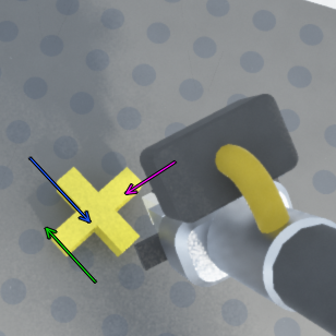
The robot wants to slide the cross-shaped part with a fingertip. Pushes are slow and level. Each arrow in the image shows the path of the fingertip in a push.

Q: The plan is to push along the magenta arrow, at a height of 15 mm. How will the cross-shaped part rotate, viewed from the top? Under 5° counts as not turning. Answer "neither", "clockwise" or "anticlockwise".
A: neither
